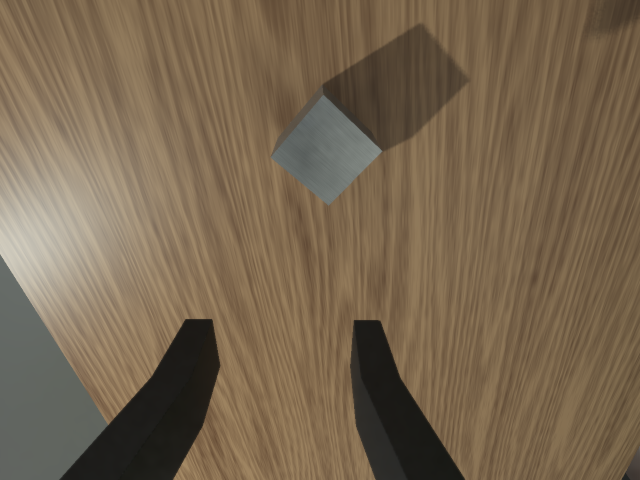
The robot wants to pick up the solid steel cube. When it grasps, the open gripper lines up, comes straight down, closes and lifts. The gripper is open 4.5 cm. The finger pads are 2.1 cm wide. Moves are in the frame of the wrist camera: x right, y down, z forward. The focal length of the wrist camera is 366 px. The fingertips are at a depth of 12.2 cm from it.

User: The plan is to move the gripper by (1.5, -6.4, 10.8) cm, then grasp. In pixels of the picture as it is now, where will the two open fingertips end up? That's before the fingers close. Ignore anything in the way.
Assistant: (289, 193) and (361, 193)

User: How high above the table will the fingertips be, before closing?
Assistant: 0.8 cm

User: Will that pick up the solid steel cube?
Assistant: No

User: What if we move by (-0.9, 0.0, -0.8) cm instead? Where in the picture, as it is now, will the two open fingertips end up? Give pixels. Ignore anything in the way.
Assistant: (181, 351) and (326, 351)

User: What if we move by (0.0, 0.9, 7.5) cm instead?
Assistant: (256, 321) and (339, 322)

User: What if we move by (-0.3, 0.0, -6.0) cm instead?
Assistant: (101, 443) and (365, 443)

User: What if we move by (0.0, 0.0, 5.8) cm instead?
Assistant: (250, 310) and (341, 310)

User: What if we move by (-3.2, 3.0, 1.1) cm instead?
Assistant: (136, 416) and (260, 416)

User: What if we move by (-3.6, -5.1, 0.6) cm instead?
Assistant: (116, 192) and (246, 193)

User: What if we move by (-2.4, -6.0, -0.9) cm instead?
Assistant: (129, 155) and (276, 157)

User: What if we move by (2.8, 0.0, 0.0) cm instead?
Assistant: (301, 343) and (436, 344)
